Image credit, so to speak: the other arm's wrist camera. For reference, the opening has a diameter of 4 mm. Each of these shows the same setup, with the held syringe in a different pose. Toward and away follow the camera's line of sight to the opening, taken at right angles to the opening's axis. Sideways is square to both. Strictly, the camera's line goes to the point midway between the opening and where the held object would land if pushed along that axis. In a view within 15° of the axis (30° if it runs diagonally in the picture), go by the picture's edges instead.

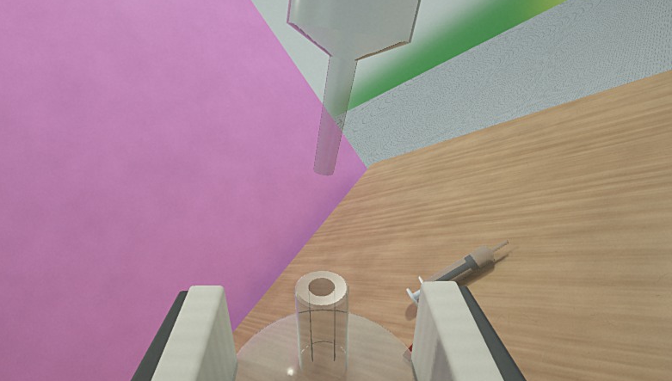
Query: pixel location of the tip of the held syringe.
(323, 171)

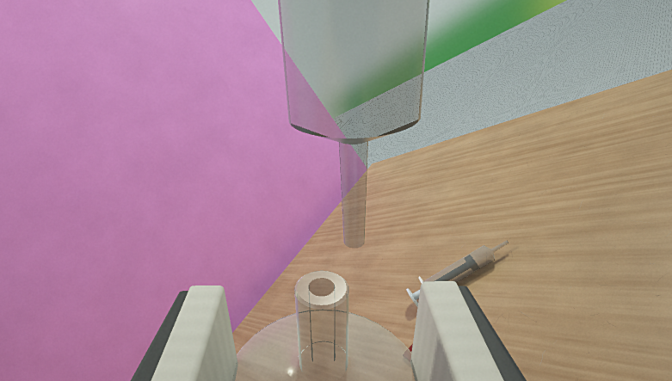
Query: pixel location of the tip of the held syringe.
(354, 241)

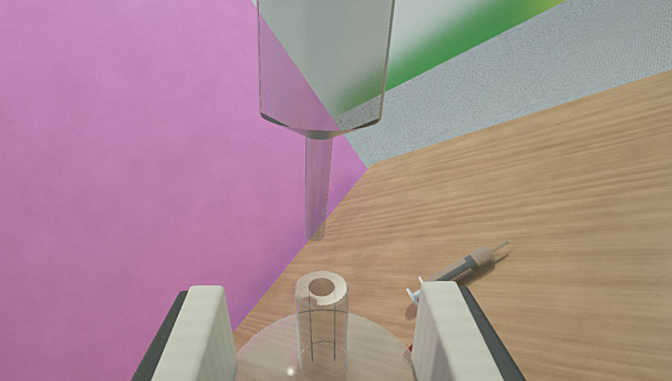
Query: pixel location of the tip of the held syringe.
(314, 235)

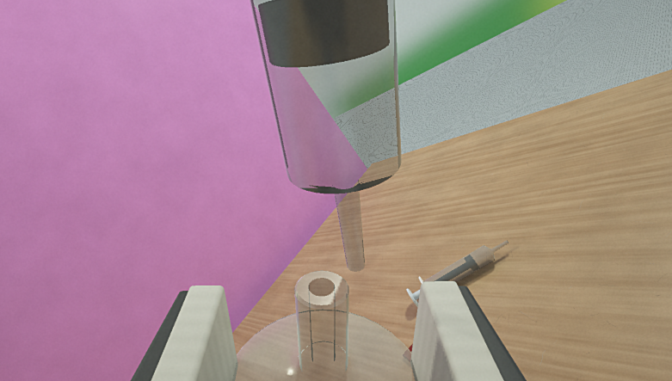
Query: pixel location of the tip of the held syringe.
(355, 265)

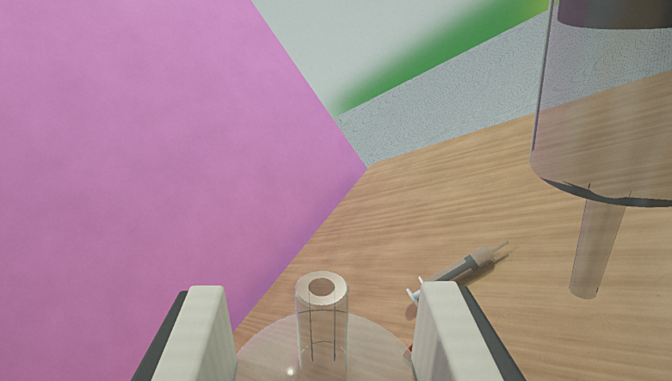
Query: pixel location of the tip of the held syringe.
(582, 290)

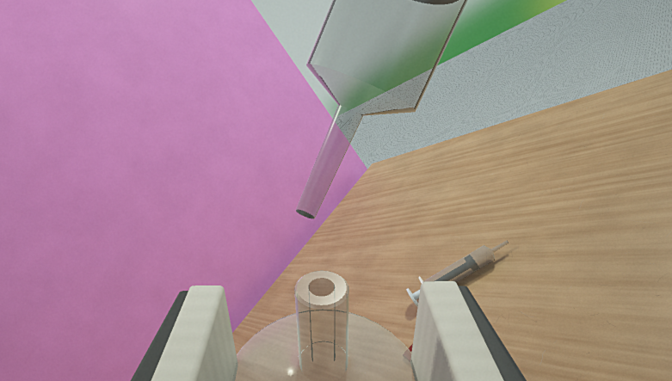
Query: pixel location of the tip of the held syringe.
(305, 214)

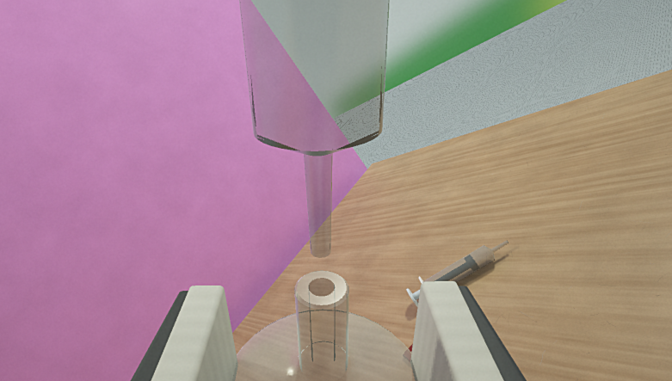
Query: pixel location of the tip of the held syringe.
(320, 251)
